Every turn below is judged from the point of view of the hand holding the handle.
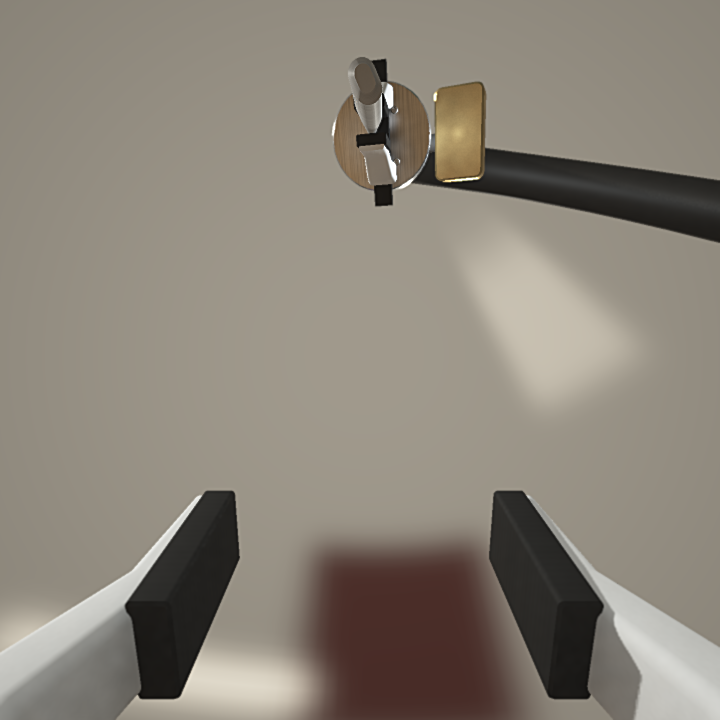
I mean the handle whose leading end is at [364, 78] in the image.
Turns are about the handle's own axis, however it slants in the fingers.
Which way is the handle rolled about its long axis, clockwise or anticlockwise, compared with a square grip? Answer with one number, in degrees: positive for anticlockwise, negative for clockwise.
-22
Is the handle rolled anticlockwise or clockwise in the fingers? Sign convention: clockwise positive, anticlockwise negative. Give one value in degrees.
22
